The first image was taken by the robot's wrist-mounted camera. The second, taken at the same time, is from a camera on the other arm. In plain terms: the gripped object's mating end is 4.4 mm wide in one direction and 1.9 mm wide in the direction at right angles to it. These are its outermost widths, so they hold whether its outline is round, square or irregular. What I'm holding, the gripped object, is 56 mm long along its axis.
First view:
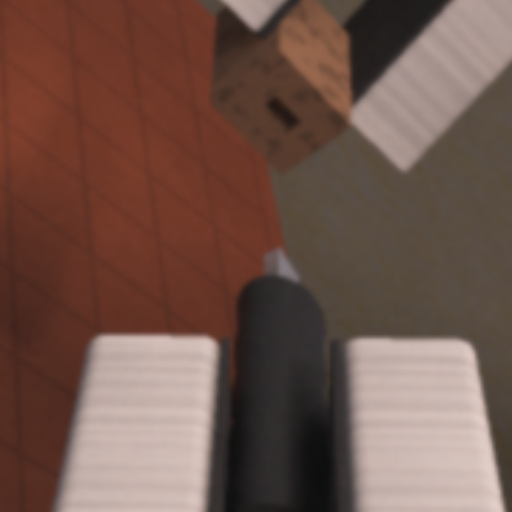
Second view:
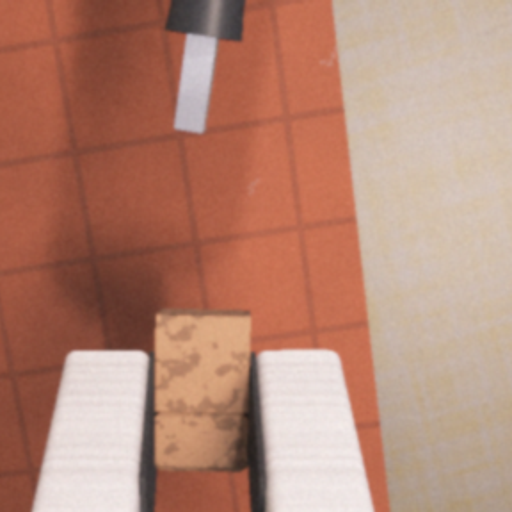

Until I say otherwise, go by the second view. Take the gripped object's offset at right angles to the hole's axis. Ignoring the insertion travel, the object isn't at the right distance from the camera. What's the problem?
It's too far from the camera.
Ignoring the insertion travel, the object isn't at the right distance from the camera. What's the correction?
Bring it closer to the camera.
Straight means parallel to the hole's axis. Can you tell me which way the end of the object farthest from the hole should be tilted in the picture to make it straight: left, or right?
Left
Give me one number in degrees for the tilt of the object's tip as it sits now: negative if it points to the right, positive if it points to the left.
+8°
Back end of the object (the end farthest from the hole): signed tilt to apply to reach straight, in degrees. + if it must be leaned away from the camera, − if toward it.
7°
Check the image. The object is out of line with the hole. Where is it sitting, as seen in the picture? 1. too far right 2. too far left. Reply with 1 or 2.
2
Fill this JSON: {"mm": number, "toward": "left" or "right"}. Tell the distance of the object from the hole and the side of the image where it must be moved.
{"mm": 2.7, "toward": "right"}
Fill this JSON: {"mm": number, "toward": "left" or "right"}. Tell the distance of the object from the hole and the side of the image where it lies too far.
{"mm": 2.7, "toward": "left"}
